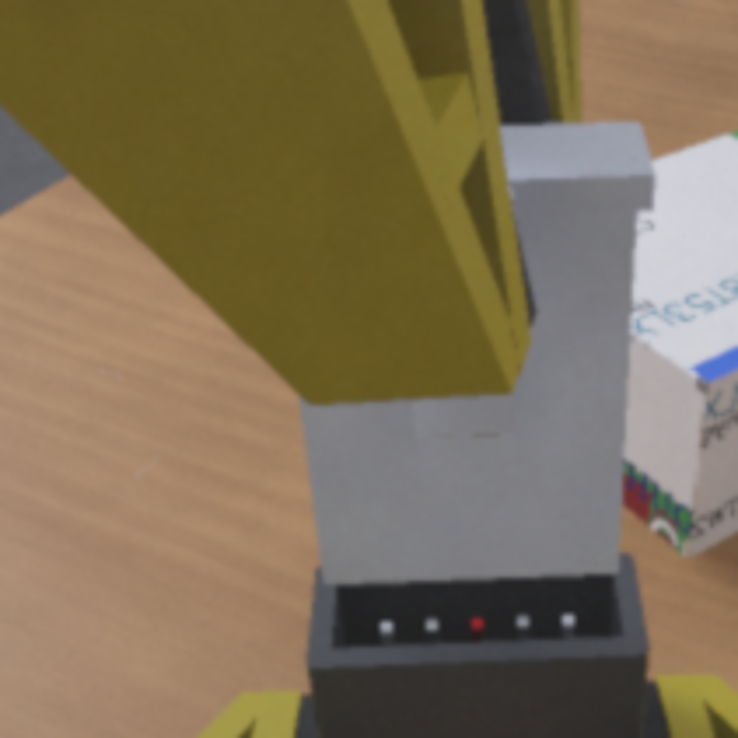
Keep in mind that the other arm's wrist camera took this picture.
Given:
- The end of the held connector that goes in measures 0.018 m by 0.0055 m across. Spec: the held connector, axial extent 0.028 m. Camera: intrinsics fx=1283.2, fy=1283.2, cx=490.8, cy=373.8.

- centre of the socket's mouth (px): [476, 607]
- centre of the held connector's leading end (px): [470, 551]
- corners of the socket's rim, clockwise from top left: [337, 579], [613, 568], [624, 637], [331, 648]
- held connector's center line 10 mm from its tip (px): [465, 426]
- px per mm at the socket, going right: 15.3
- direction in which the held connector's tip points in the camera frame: [0.02, 0.81, 0.59]
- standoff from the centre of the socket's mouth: 5.1 mm
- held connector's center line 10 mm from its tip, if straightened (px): [465, 426]
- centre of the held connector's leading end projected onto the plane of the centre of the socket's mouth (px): [472, 607]

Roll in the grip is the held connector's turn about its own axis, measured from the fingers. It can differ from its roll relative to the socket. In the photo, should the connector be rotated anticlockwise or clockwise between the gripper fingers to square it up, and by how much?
It should be rotated 14° clockwise between the fingers.

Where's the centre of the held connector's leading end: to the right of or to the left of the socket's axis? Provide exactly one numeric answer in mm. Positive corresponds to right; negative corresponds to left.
-0.3
